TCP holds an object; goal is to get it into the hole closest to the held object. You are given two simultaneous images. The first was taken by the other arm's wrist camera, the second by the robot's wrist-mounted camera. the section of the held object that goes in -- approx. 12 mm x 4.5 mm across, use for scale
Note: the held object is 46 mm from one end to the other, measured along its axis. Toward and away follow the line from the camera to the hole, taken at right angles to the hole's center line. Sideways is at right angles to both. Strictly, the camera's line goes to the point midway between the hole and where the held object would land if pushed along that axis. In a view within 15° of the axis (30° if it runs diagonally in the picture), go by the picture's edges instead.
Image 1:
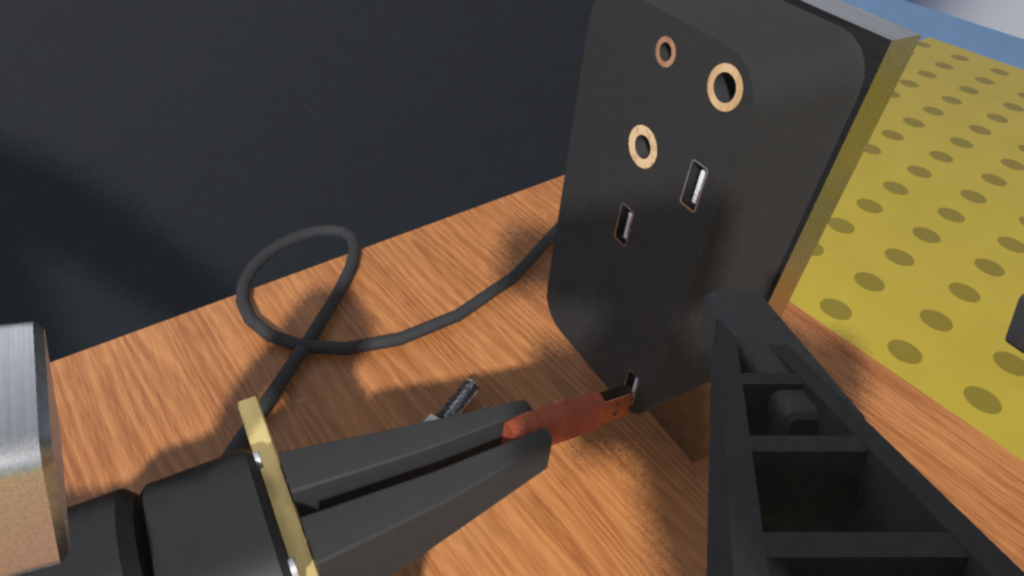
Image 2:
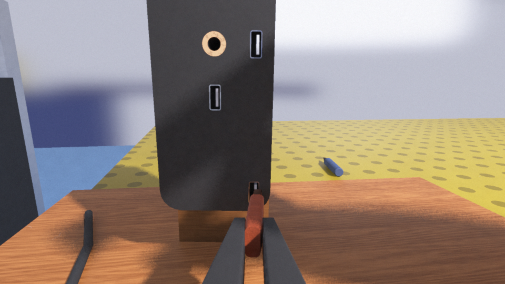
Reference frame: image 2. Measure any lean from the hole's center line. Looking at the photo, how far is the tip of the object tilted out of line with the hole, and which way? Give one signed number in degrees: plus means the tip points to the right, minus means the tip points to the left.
4°
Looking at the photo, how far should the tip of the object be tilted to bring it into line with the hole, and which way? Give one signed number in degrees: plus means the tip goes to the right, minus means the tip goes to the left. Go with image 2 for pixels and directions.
-4°
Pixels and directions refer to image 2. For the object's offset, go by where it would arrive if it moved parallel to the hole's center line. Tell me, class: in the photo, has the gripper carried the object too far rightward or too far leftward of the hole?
It has carried it too far rightward.
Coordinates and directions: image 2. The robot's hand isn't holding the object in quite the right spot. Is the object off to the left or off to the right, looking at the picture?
It's off to the right.
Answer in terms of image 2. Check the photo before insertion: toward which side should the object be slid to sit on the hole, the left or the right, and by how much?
The left, 2.3 mm
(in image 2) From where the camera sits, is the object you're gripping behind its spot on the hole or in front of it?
Behind
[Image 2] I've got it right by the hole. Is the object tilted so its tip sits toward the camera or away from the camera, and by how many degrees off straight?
Tip away from the camera, 2°
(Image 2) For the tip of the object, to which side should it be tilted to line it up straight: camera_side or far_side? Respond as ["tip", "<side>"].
["tip", "camera_side"]
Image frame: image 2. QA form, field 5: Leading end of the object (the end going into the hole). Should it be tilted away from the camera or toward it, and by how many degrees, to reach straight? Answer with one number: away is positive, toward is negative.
-2°
